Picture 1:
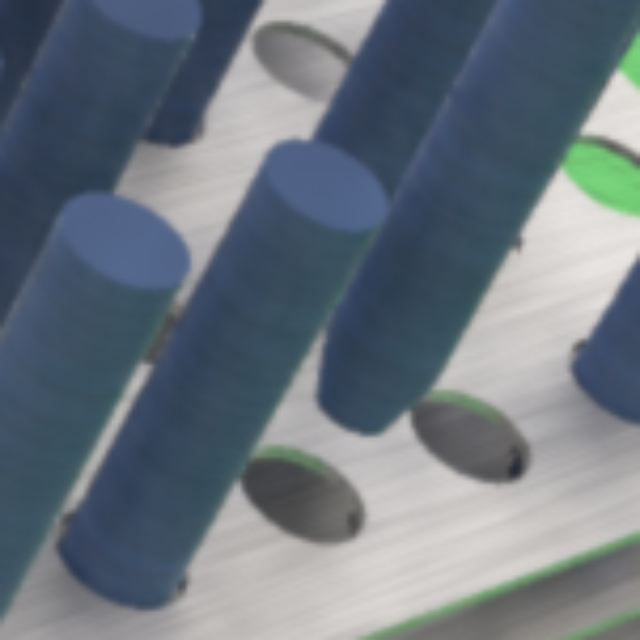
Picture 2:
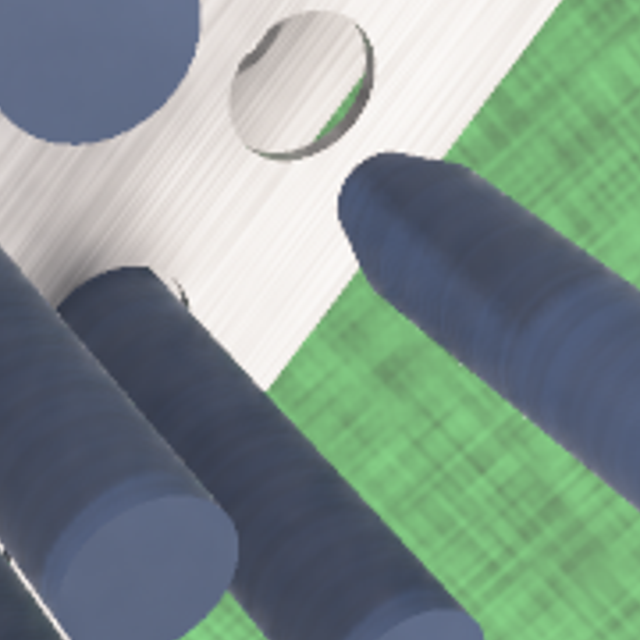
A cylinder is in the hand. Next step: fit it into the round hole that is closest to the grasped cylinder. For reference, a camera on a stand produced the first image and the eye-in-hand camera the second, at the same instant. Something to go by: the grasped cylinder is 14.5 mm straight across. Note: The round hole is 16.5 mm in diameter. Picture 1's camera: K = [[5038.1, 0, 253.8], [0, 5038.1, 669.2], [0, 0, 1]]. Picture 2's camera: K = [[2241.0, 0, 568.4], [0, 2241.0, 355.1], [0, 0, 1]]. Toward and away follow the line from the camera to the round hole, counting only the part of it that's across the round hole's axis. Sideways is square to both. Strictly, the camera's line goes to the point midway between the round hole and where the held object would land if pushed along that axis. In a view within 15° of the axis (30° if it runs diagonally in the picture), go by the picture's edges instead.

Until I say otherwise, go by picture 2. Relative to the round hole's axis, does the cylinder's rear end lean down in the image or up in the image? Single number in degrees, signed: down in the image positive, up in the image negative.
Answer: -3

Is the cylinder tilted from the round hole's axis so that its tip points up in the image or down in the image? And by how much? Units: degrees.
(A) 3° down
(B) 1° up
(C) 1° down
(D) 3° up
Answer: A

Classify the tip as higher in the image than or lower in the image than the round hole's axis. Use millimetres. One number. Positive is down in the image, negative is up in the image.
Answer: +3.1

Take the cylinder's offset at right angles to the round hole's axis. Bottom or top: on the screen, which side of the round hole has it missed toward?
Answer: bottom

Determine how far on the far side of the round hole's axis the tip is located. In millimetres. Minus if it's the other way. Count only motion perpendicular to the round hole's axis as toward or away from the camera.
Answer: +2.1

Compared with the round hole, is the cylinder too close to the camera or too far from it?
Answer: Too far

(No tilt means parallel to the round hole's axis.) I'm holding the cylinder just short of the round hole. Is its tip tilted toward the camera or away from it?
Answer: Away from the camera.
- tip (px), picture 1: (351, 410)
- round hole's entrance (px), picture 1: (302, 494)
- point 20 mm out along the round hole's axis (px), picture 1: (372, 373)
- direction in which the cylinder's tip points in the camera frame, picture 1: [-0.40, 0.73, 0.55]
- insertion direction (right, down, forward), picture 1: [-0.40, 0.68, 0.61]
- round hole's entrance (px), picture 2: (303, 86)
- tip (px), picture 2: (380, 197)
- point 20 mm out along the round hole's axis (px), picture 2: (407, 178)
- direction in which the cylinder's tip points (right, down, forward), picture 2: [-0.57, -0.44, 0.69]
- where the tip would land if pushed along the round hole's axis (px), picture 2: (295, 120)
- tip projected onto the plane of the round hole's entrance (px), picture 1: (293, 510)
